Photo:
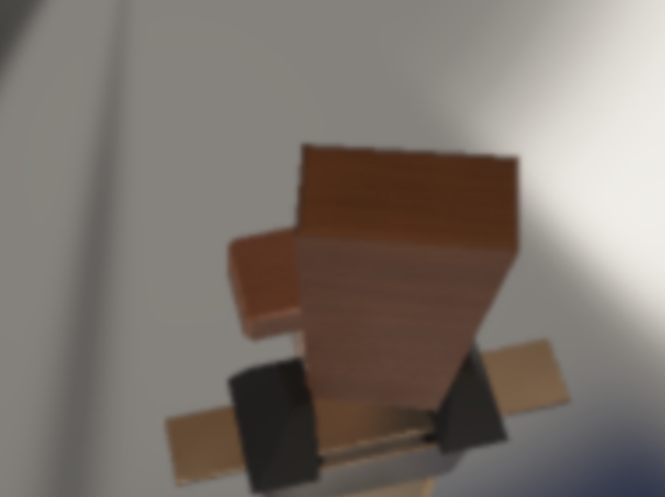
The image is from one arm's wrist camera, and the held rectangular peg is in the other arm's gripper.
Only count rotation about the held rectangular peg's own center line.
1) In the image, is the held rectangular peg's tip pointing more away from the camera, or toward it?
Toward

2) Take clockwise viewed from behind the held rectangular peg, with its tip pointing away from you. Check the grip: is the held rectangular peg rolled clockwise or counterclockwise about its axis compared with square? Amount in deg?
18° counterclockwise

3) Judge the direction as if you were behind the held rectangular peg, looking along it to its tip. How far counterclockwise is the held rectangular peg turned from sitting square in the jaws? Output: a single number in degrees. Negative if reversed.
+18

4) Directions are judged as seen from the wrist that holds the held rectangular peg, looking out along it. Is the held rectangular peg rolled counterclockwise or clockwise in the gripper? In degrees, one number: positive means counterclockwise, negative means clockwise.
+18

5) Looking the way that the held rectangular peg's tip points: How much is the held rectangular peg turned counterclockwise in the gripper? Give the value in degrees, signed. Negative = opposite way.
+18
